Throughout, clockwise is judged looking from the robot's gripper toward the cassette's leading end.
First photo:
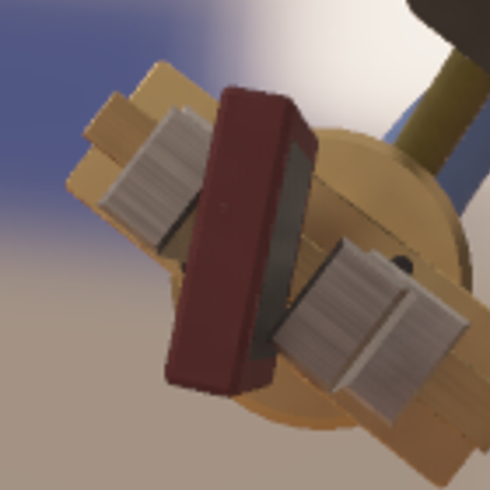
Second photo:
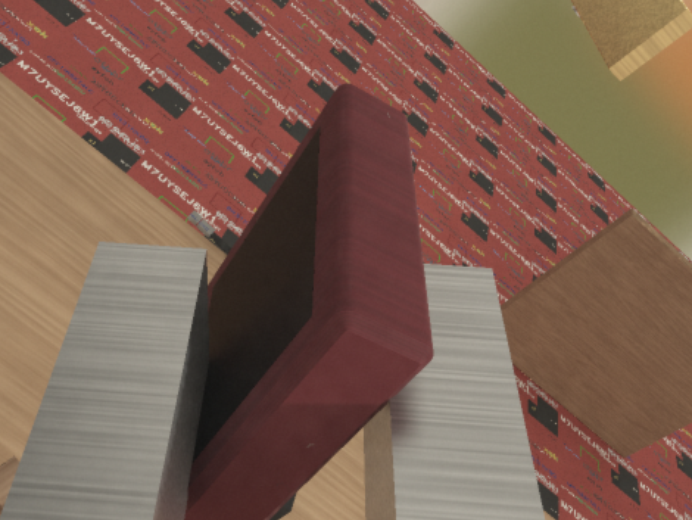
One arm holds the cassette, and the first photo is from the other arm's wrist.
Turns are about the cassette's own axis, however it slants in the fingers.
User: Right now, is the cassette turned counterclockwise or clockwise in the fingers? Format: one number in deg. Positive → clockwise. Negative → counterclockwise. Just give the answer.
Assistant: +26
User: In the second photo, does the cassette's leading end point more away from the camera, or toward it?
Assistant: away
